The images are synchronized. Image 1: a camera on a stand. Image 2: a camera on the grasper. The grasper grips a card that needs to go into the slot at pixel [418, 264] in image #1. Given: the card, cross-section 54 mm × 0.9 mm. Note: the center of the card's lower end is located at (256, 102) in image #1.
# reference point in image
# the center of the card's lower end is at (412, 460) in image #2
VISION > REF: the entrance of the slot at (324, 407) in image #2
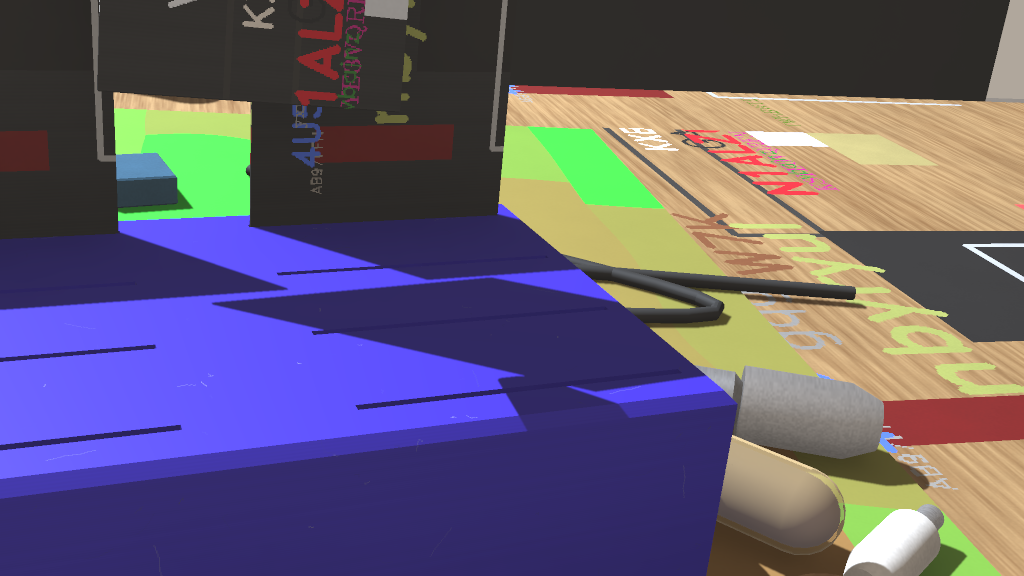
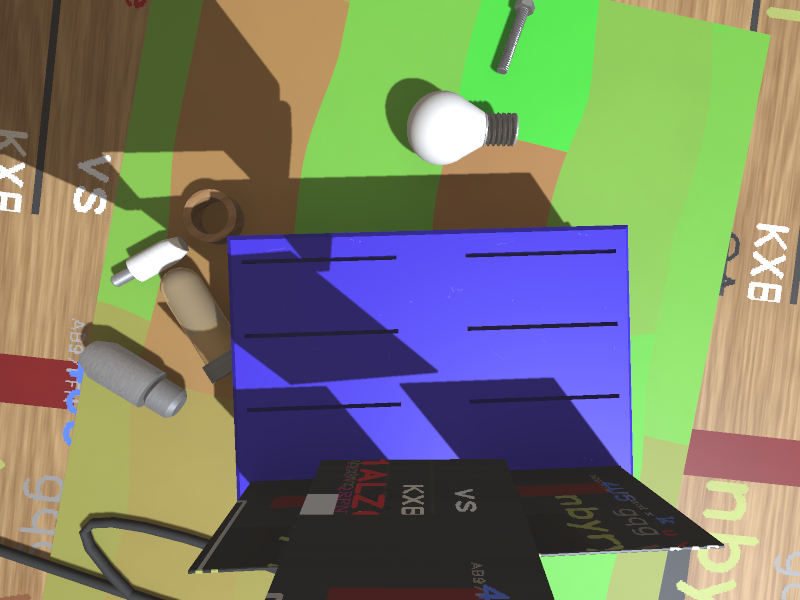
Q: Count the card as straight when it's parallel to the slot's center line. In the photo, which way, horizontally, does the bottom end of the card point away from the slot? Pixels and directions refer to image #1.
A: Left
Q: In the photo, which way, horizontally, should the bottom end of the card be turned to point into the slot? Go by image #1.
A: Right
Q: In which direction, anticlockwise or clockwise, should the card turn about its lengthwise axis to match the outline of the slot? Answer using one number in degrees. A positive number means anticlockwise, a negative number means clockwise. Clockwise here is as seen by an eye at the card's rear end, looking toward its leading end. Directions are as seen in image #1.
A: 0.1
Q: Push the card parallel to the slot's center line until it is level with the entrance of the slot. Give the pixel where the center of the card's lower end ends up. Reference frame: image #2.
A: (407, 429)
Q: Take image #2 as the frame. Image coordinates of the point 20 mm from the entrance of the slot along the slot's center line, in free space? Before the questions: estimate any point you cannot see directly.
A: (315, 423)
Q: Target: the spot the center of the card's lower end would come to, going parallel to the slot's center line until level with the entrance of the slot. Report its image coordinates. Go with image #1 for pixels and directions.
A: (254, 256)
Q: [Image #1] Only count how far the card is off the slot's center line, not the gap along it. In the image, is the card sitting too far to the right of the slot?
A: No
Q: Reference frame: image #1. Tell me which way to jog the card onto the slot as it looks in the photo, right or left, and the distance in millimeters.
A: Right, 30.9 millimeters
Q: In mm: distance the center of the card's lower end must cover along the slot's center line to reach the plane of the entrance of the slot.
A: 29.7 mm
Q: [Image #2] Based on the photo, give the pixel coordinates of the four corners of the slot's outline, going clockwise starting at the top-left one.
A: (249, 408), (398, 402), (398, 406), (249, 412)
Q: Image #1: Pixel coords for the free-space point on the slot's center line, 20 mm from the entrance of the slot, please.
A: (425, 164)
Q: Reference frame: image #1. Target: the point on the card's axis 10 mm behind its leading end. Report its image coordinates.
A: (259, 45)
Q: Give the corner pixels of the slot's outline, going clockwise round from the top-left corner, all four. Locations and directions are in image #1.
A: (281, 272), (541, 255), (545, 258), (282, 275)
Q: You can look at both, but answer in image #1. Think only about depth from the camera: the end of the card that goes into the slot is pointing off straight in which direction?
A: Toward the camera
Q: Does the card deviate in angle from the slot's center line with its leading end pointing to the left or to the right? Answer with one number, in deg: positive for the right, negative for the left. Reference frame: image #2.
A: 2.6
